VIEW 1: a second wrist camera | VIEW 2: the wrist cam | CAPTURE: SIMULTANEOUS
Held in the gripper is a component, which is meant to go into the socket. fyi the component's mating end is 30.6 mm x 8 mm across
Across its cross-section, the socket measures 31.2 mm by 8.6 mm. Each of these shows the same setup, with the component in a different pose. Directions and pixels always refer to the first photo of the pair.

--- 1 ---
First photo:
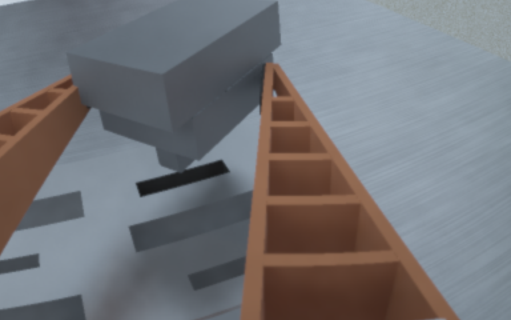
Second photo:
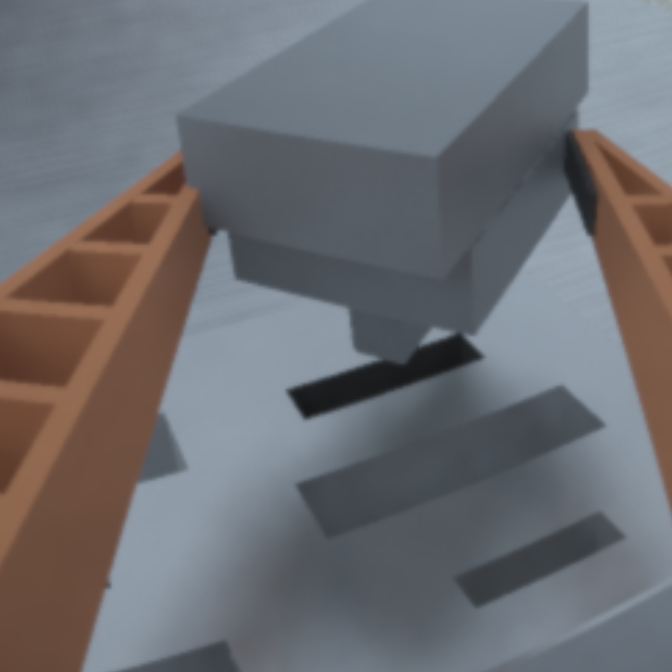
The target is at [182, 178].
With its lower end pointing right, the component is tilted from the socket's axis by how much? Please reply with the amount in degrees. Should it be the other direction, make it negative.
0
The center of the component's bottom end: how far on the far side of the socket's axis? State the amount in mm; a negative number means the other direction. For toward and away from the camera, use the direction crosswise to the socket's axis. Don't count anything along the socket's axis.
+1.9
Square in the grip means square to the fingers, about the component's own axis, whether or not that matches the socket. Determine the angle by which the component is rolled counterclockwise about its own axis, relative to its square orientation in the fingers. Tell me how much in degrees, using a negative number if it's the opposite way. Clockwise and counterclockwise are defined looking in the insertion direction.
-26

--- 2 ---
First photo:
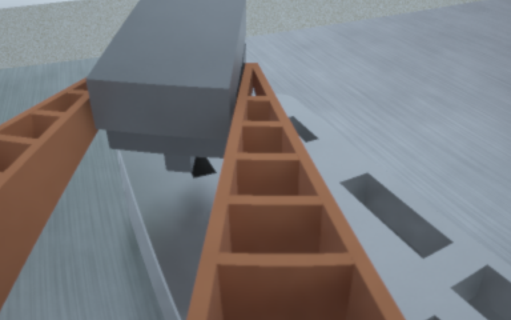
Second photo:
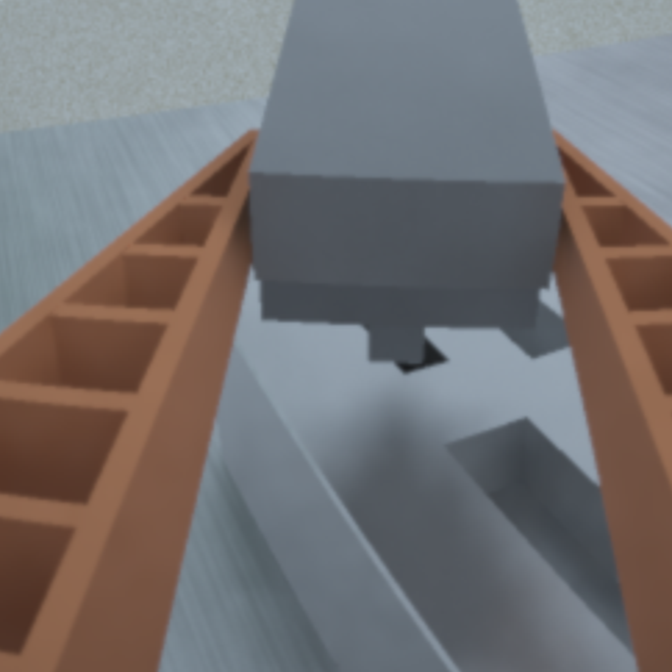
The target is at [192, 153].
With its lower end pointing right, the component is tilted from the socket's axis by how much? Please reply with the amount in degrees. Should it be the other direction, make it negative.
0
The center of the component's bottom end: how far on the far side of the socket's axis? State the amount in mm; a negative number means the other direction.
-14.5
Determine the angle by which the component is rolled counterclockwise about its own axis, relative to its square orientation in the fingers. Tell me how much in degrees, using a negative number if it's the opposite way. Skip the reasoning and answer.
0
